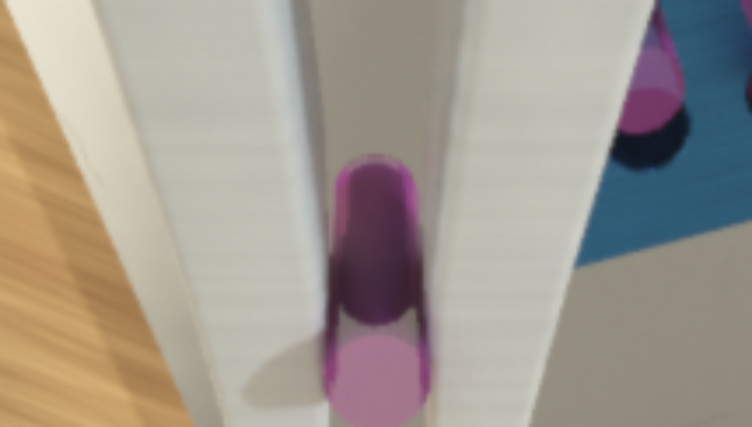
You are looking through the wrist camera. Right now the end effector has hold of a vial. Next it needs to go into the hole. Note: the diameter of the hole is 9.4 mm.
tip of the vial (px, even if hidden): (375, 191)
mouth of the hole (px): (646, 130)
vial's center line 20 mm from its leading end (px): (375, 266)
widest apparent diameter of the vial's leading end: 76 px
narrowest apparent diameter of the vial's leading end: 72 px
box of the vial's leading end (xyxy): [337, 155, 412, 227]
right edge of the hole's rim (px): (690, 124)
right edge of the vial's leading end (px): (412, 185)
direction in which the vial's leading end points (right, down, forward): [-0.02, -0.49, 0.87]
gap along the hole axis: 17 mm
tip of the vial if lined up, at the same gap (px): (664, 200)
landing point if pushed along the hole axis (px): (376, 121)
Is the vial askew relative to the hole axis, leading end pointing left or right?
left
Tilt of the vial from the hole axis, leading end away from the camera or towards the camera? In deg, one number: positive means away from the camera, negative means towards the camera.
6.5
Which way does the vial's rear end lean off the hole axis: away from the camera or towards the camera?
towards
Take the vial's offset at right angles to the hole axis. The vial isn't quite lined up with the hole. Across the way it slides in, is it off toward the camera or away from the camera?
toward
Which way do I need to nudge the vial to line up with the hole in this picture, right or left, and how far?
Right, 29 mm
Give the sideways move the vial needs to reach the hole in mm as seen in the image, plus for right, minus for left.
+29 mm
